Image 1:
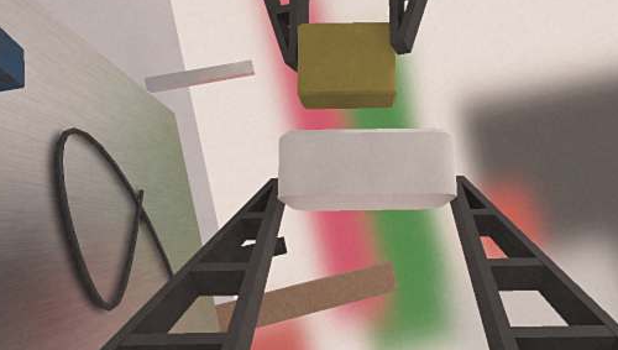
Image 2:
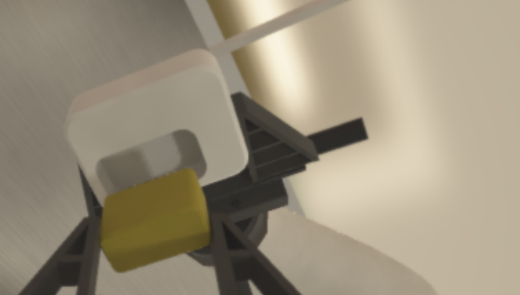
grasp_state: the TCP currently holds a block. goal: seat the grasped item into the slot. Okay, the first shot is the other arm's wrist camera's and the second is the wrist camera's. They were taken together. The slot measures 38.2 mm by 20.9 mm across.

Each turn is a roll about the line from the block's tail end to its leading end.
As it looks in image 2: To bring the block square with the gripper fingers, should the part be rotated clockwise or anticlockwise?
clockwise
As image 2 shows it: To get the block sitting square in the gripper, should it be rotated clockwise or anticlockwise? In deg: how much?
clockwise, 20.3°
